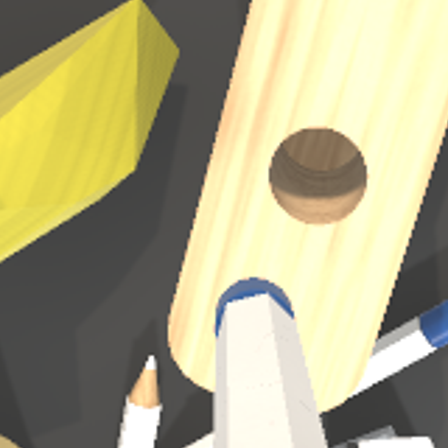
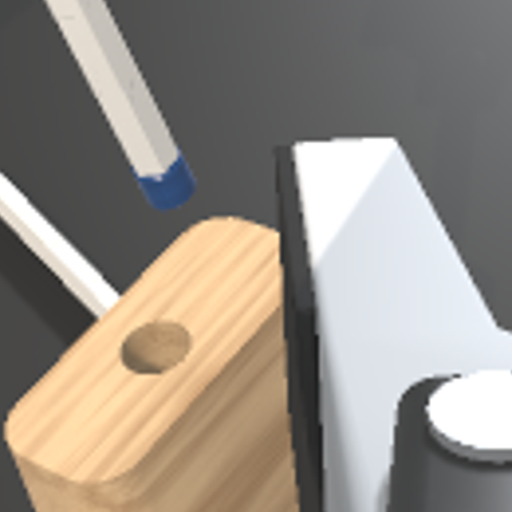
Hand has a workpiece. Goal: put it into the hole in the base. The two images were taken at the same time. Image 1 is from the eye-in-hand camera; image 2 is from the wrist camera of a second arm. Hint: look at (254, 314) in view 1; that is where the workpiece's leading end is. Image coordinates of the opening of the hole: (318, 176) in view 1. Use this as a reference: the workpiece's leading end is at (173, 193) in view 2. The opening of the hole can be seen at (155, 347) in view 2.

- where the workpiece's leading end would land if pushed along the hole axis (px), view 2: (208, 316)
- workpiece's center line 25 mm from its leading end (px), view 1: (259, 366)
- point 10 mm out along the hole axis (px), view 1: (317, 194)

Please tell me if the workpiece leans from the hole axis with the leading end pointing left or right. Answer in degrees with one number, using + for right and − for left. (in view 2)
8

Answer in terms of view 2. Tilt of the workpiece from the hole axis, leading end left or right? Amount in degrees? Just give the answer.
8° right
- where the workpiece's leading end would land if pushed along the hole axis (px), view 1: (267, 241)

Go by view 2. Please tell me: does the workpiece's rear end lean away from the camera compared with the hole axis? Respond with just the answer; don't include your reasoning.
no
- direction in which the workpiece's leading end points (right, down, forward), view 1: [-0.14, -0.31, 0.94]

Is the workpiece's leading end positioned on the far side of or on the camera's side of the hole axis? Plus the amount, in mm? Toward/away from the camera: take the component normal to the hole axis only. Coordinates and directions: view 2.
3.7 mm to the far side

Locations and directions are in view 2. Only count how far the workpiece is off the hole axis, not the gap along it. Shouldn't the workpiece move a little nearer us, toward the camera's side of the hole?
Yes
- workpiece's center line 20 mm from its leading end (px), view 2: (133, 116)
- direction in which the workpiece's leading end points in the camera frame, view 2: [0.30, 0.67, 0.68]

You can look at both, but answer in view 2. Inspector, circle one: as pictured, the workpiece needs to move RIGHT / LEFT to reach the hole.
Left

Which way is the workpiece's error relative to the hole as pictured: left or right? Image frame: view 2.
Right

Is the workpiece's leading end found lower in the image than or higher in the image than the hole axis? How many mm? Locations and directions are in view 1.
9.1 mm lower

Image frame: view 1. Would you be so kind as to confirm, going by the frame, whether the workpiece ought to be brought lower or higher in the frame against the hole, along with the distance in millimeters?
Higher, 9.1 mm
